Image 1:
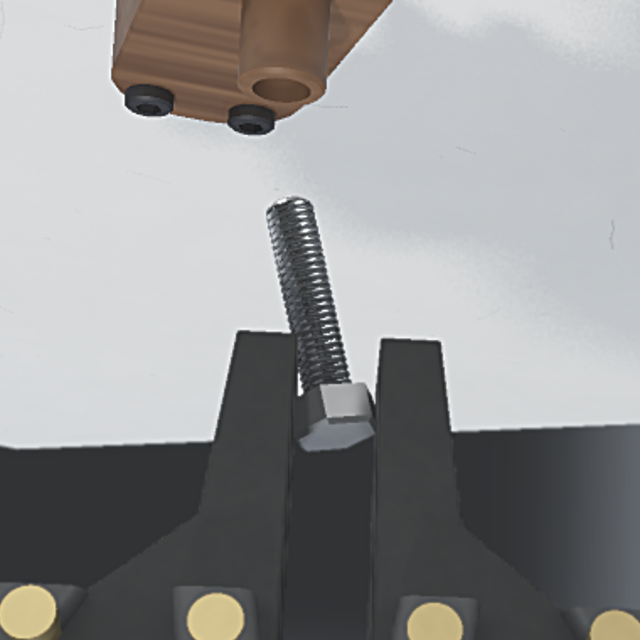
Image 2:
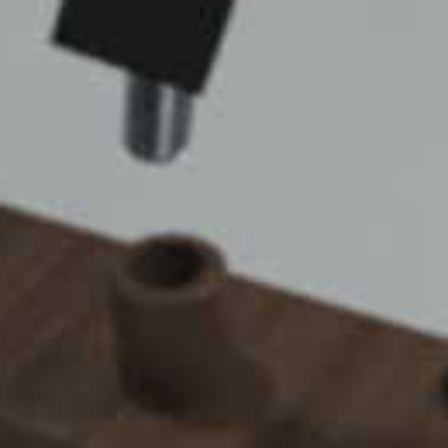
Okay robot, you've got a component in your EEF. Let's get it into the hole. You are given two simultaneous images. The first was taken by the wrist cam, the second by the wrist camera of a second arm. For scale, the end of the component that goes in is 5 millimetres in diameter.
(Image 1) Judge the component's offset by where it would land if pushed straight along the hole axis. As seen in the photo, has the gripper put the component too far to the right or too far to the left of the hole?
It has put it too far to the right.

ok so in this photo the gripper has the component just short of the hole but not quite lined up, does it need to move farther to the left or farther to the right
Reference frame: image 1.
farther to the left

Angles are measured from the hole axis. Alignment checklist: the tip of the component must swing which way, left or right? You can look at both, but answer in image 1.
right

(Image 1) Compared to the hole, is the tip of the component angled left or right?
Left.

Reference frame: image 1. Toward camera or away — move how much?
0.6 mm away from the camera.

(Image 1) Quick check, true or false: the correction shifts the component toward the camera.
False

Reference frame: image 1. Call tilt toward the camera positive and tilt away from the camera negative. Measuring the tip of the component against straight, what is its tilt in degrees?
-12°

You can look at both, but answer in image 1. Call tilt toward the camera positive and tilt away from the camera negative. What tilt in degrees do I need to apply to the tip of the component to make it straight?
+12°
